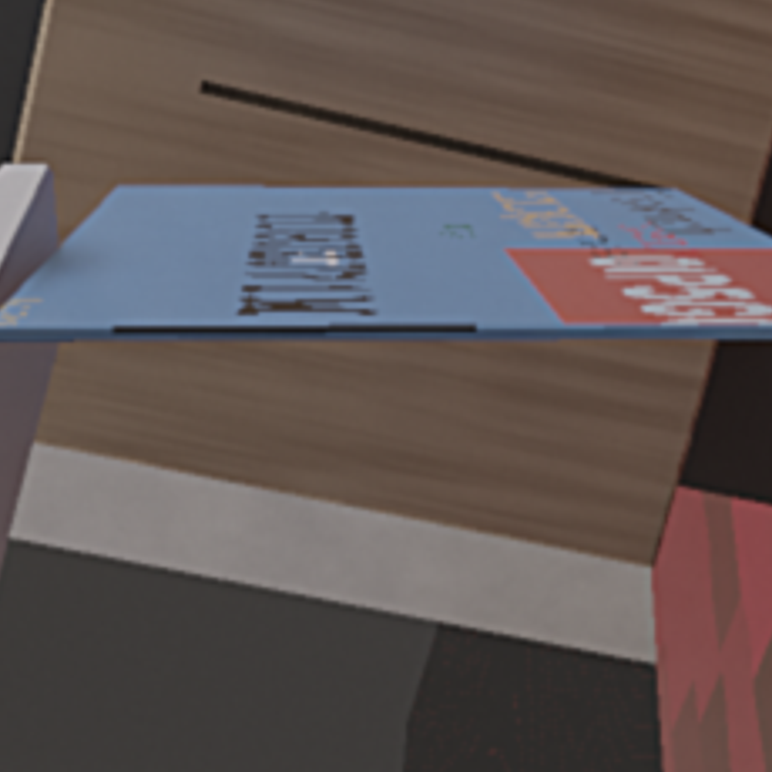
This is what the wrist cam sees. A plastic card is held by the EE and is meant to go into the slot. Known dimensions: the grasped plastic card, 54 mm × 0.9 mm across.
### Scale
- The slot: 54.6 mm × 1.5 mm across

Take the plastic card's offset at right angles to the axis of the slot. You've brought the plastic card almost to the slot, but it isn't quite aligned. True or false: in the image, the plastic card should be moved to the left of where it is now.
False
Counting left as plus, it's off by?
4.9 mm
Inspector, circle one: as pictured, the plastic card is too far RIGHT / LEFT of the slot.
Left
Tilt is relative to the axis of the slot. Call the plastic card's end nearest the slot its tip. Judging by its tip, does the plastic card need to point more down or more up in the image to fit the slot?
up
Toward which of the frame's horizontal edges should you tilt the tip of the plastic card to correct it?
Toward the top edge
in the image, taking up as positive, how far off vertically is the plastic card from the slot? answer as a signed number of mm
+1.5 mm
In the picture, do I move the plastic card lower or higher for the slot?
Move it lower in the picture.
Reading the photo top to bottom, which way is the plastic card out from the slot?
Toward the top
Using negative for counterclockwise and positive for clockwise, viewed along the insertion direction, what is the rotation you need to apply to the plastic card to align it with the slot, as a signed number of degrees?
+12°
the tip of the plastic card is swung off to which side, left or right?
left
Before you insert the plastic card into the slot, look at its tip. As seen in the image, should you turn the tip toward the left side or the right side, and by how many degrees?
The right side, 2 degrees
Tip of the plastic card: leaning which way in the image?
Left
